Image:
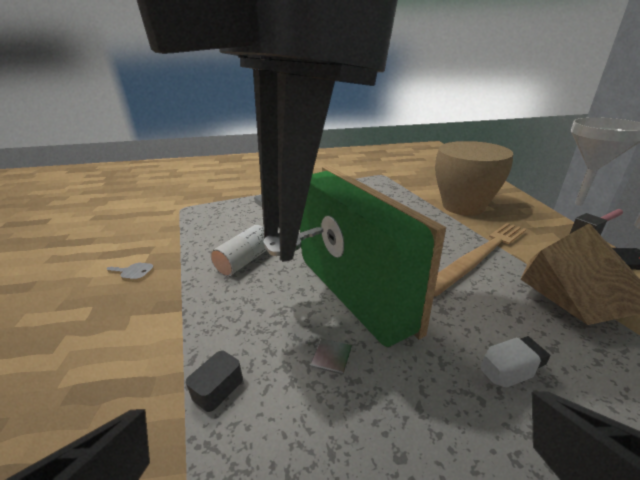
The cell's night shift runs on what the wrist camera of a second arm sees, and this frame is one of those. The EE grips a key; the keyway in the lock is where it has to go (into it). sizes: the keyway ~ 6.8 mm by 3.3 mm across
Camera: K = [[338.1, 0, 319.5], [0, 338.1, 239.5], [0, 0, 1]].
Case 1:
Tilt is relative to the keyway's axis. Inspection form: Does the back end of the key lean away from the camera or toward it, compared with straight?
The back end leans 4° away from the camera.
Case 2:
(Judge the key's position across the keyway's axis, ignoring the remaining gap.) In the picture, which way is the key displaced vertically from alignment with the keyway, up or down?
Up
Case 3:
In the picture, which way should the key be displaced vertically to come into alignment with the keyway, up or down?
Down
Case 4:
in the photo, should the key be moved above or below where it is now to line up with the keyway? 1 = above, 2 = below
2
